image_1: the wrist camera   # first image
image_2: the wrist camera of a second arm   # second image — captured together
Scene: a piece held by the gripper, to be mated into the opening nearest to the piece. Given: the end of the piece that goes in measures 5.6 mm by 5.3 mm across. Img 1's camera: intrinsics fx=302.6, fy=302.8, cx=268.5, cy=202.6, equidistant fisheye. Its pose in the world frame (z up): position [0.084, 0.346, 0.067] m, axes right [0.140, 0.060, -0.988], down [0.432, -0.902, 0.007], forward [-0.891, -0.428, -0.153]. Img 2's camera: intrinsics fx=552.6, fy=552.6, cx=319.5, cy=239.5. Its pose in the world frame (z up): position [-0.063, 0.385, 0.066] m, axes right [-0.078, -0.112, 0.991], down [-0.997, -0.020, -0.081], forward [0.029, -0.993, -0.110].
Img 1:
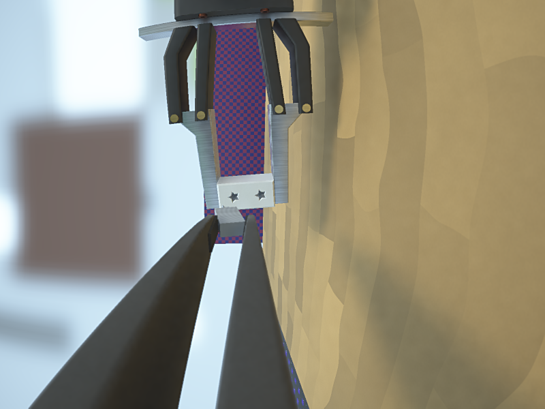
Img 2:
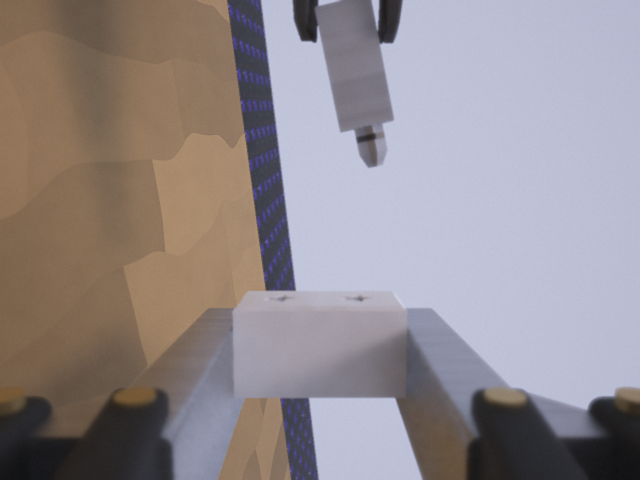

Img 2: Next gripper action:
Tilt the piece's rear end 11.8° right and 4.2° away from the camera, pivoting on its tip. Roll it 4.0° counterclockwise, as seen from its rear end. Shift the piece 3.6 mm left and 2.3 mm away from the camera. Then push it straight in.
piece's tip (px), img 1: (223, 208)
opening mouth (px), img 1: (234, 197)
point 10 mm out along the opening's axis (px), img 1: (233, 202)
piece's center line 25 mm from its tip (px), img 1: (231, 225)
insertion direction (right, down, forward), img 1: [-0.06, -0.32, 0.94]
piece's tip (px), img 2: (374, 166)
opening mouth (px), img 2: (354, 297)
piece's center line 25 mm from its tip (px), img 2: (347, 31)
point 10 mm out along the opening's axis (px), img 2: (355, 247)
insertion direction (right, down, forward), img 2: [0.00, 1.00, 0.10]
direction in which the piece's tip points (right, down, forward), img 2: [0.21, 0.97, 0.15]
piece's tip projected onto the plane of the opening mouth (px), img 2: (373, 300)
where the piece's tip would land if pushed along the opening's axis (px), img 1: (227, 193)
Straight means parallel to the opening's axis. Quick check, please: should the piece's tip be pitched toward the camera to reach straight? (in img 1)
Yes
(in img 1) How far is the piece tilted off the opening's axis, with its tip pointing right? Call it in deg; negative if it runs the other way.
-10.7
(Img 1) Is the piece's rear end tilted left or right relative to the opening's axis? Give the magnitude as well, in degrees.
right, 10.7°
